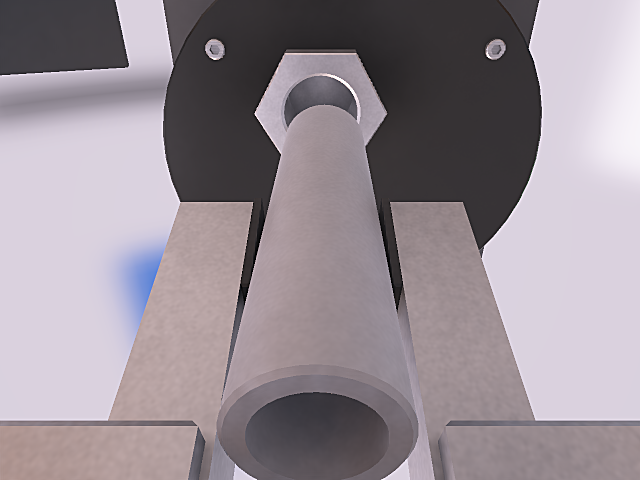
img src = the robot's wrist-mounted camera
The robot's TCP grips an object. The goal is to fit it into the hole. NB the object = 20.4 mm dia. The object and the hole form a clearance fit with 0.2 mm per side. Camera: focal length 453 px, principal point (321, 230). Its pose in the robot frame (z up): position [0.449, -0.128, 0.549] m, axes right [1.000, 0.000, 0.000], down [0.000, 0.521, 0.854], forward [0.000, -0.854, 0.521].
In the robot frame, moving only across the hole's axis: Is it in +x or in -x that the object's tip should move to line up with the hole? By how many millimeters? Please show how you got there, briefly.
Move right ≈ -0.9 mm, along [1.00, 0.00, -0.01]
Move away from the camera ≈ -3.6 mm, along [0.01, 0.00, 1.00]
x: -0.9 × 1.0 + -3.6 × 0.01 = -0.9 mm
Final answer: -x, 0.9 mm
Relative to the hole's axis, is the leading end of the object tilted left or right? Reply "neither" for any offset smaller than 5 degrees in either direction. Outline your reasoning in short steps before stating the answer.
Leading end at (324, 143)
50 mm back along its center line: (321, 250)
If it were straight, that would be at (325, 251)
The difference has a component of 4.0 px left
At about 6.05 px/mm, that's 4.0 / 6.05 = 0.7 mm
Its rear end leans asin(0.7 / 50) = 1° that way, so its leading end points right
Final answer: neither
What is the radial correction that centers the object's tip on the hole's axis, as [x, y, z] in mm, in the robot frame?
[-0.9, 0.0, -3.6]
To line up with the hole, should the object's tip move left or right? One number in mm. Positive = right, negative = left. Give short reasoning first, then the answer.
Leading end at (324, 143), hole at (320, 114)
Gap along the axis ≈ 13.8 mm
Pushed straight in, it lands at (324, 126)
Its miss has a component of 3.2 px right
Scale that way ≈ 3.52 px/mm
Offset = 3.2 / 3.52 = 0.9 mm
Final answer: -0.9
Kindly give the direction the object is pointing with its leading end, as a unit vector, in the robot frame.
[0.01, -1.00, 0.01]
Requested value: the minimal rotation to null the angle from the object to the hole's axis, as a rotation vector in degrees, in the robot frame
[0, 0, -1]
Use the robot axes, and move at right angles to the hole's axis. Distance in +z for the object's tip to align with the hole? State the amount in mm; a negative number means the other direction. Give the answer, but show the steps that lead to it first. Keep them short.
Move right ≈ -0.9 mm, along [1.00, 0.00, -0.01]
Move away from the camera ≈ -3.6 mm, along [0.01, 0.00, 1.00]
z: -0.9 × -0.01 + -3.6 × 1.0 = -3.6 mm
Final answer: -3.6
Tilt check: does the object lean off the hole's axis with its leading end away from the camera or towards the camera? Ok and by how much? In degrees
0 degrees
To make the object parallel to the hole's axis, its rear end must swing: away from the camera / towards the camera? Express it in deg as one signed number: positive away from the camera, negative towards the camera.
0
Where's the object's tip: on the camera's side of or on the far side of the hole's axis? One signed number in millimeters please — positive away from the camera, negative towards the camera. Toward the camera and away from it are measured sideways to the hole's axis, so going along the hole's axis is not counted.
3.6
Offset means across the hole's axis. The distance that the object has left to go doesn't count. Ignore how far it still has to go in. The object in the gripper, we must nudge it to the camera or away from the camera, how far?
To the camera, 3.6 mm.
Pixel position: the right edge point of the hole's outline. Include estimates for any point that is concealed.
(357, 114)
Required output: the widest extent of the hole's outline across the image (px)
74 px
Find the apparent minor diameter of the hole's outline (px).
72 px
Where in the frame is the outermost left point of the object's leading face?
(285, 143)
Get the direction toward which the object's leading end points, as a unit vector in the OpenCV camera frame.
[0.01, -0.52, 0.86]
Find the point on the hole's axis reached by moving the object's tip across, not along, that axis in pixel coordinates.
(320, 130)
